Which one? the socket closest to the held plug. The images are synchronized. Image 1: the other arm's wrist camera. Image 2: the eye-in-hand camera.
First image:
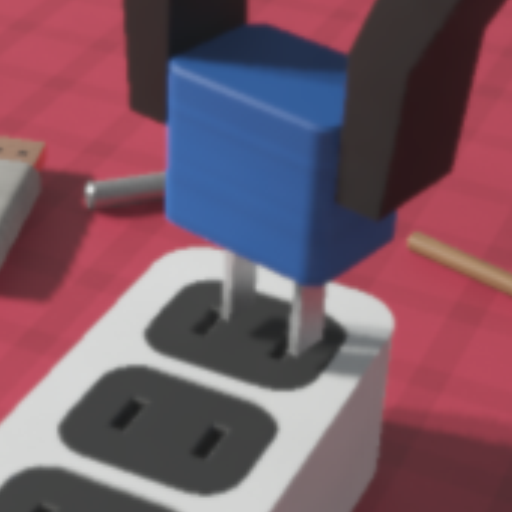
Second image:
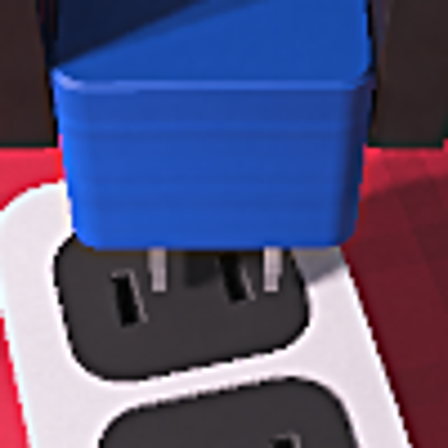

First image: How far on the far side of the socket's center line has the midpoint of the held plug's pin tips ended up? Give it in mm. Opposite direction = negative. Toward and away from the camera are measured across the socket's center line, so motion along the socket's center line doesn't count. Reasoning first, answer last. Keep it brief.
The first image: leading end at [271, 330], socket at [246, 332]
The second image: leading end at [215, 269], socket at [180, 286]
Let g be the gap along the axis, d the offset away from the first image's camera, and s the offset to the right in the first image
s ≈ 3.7 mm
In the first image it looks 0.6 mm out along the axis: 0.81 g + 0.59 d - 0.01 s = 0.6
In the second image it looks 4.0 mm across the axis (right is positive): -0.56 d + 0.83 s = 4.0
Solving: g = 2.0 mm, d = -1.7 mm
So: -1.7

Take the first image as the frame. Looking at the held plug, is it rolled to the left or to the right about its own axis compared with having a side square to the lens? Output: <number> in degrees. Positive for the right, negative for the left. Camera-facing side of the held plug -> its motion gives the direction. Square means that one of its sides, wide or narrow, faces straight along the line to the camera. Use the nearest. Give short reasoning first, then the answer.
Across its leading end, its midline runs from [234, 311] to [309, 349]
Square to the camera, that would run from [223, 326] to [318, 333]
So it's rolled about 36° to the left
So: -36

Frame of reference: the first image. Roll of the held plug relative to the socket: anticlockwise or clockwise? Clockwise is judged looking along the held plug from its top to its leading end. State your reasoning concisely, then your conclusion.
Across its leading end, its midline runs from [234, 311] to [309, 349]
Matched to the socket, that would run from [228, 316] to [314, 343]
So it's rolled about 14° clockwise
So: Clockwise
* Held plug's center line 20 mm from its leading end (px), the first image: [280, 215]
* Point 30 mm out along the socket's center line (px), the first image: [256, 160]
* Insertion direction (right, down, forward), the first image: [-0.04, 0.82, 0.56]
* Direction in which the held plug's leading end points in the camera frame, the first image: [-0.04, 0.83, 0.55]
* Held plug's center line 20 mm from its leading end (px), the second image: [214, 158]
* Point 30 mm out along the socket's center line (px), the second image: [174, 117]
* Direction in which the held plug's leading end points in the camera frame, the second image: [0.01, 0.43, 0.90]
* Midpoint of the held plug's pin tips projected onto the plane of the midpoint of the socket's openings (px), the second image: [215, 279]
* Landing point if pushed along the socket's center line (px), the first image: [270, 340]
